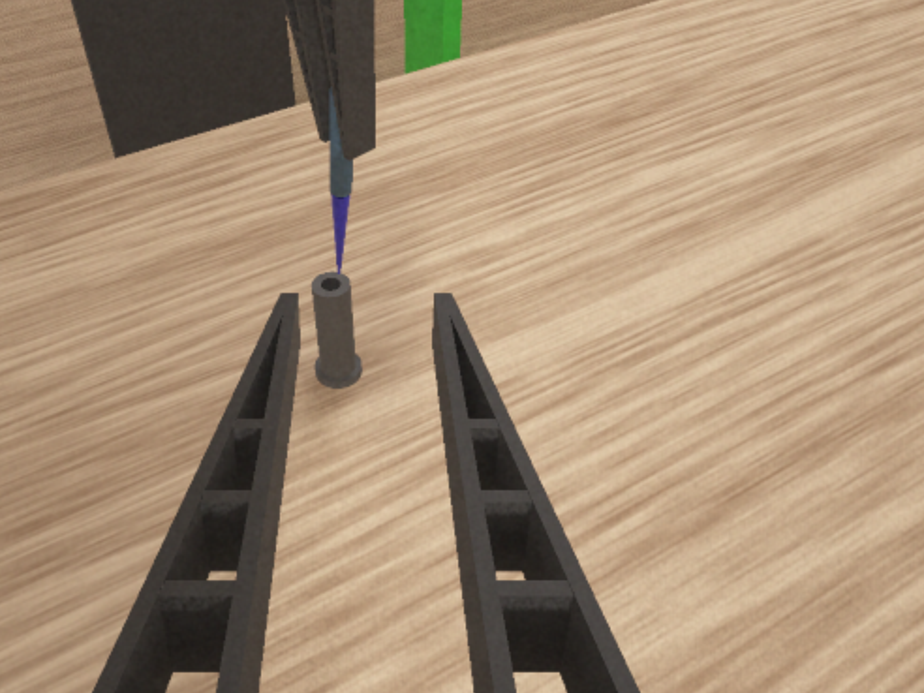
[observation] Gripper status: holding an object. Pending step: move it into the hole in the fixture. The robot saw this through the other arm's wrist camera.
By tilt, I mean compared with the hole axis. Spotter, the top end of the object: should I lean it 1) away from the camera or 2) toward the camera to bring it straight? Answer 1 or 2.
1
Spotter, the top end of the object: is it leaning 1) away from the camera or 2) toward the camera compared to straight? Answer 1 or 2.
2
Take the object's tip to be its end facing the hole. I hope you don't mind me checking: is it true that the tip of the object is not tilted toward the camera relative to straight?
Yes
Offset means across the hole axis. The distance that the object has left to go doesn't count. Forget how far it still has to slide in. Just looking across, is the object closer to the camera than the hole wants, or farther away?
closer
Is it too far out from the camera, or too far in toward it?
Too far in toward the camera, 4.6 mm.
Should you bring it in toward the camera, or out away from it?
Out away from it
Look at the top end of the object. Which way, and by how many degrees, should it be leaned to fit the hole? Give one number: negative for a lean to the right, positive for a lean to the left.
+3°
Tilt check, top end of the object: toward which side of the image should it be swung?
Left
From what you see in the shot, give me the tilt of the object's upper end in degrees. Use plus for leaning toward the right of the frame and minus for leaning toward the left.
3°
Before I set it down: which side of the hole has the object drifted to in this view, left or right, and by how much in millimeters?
Right, 3.0 millimeters
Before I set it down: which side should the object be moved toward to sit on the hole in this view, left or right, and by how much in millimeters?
Left, 3.0 millimeters
